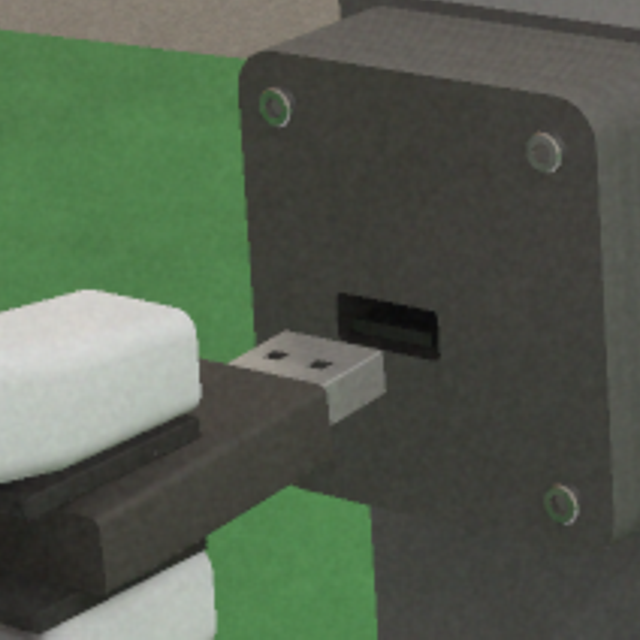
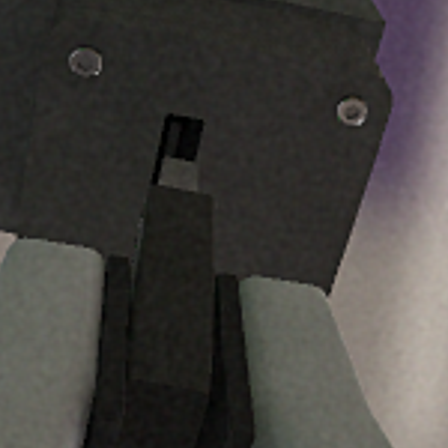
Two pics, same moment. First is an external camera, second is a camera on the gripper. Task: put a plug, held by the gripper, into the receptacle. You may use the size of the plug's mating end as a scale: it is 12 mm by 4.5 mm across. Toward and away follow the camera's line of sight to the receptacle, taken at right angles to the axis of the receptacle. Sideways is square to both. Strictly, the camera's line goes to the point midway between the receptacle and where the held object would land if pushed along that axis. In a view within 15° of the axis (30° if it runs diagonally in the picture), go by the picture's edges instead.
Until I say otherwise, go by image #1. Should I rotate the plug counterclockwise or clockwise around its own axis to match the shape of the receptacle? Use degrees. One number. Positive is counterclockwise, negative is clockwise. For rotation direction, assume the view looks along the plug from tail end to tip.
0
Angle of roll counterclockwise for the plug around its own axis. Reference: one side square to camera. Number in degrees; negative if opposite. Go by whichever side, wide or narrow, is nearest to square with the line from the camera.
-33
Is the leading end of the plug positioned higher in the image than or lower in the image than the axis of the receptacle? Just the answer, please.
lower
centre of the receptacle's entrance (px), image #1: (387, 326)
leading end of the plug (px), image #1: (335, 361)
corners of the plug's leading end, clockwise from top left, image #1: (285, 329), (383, 349), (387, 393), (289, 371)
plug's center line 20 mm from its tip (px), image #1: (206, 436)
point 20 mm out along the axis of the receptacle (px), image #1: (258, 388)
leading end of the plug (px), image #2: (172, 200)
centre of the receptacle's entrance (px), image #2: (176, 158)
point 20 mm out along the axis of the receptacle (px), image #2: (178, 237)
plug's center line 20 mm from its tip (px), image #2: (163, 292)
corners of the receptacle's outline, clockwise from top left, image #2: (166, 113), (205, 120), (185, 202), (147, 196)
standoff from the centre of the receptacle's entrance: 10 mm
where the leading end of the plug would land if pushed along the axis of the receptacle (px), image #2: (171, 164)
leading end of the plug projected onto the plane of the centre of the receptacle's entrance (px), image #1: (395, 332)
